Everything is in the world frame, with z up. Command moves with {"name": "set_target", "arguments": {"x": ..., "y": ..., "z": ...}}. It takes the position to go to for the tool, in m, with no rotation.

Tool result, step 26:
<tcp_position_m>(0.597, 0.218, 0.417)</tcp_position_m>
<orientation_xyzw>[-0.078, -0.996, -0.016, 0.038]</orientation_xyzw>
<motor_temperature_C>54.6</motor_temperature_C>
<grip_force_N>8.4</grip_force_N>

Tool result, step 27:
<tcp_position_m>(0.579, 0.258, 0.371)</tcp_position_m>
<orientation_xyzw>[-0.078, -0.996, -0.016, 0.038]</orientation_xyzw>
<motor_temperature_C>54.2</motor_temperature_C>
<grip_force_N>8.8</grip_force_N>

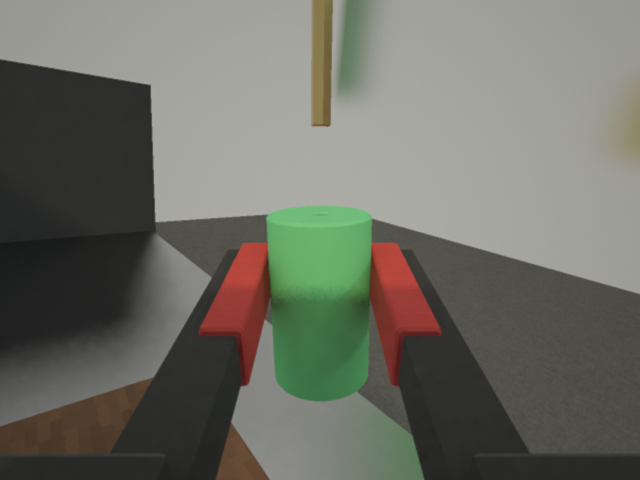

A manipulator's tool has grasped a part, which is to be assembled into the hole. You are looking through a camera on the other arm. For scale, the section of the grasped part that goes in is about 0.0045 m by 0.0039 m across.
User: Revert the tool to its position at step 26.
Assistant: {"name": "set_target", "arguments": {"x": 0.597, "y": 0.218, "z": 0.417}}
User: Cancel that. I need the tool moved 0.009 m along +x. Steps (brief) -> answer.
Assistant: Now at (0.579, 0.258, 0.371)
Move by (0.009, 0.000, 0.000)
x: 0.579 + 0.009 = 0.588
y: 0.258 + 0.000 = 0.258
z: 0.371 + 0.000 = 0.371
Answer: {"name": "set_target", "arguments": {"x": 0.588, "y": 0.258, "z": 0.371}}
